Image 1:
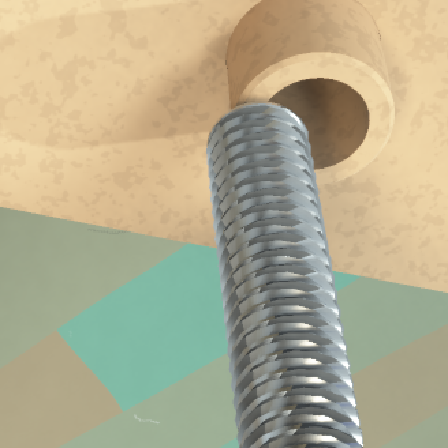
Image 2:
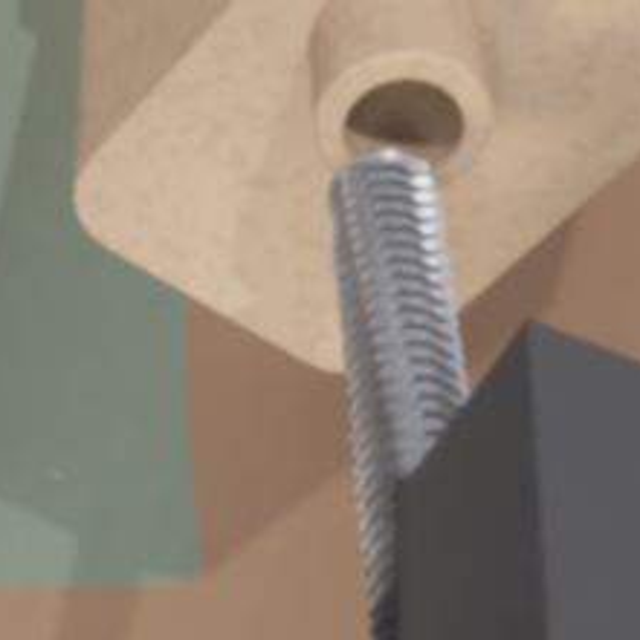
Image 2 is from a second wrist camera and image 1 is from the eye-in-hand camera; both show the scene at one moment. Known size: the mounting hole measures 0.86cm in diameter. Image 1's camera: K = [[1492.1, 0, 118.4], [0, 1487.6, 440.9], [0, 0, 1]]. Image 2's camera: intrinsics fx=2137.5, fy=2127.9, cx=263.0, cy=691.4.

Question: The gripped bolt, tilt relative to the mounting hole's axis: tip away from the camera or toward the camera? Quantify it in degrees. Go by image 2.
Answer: 1° away

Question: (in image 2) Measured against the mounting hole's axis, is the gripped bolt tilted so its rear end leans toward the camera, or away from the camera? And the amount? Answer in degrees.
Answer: 1° toward

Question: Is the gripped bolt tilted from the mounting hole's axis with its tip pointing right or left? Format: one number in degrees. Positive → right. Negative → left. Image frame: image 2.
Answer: -1

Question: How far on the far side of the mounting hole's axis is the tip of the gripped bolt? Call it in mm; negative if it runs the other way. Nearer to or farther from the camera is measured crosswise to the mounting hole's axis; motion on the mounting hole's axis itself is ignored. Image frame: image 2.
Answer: 4

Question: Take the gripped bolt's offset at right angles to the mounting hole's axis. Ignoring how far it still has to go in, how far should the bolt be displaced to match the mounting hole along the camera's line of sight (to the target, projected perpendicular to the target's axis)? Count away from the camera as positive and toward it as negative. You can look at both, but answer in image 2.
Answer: -4 mm
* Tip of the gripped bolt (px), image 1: (256, 140)
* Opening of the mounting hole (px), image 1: (313, 125)
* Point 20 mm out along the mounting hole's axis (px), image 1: (339, 298)
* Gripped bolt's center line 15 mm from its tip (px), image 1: (275, 270)
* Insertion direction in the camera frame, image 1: [0.00, -0.74, 0.68]
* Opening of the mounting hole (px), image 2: (403, 129)
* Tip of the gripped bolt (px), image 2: (381, 190)
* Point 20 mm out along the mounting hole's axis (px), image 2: (423, 326)
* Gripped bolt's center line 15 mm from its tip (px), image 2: (399, 332)
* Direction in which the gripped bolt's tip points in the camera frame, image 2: [-0.05, -0.78, 0.62]
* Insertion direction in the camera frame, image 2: [-0.02, -0.80, 0.61]
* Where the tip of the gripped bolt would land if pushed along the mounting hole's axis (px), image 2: (380, 178)
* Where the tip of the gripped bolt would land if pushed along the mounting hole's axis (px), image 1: (255, 130)

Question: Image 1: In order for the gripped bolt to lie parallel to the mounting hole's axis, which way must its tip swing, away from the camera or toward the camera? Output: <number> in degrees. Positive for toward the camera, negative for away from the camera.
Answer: -1

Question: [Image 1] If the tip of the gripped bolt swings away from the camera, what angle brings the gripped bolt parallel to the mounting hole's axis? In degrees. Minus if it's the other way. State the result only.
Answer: 1

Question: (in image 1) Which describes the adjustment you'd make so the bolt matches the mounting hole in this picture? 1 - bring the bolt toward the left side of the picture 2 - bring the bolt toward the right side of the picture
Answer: 2

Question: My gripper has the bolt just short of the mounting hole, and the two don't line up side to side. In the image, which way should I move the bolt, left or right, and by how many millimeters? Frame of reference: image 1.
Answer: Right, 4 mm
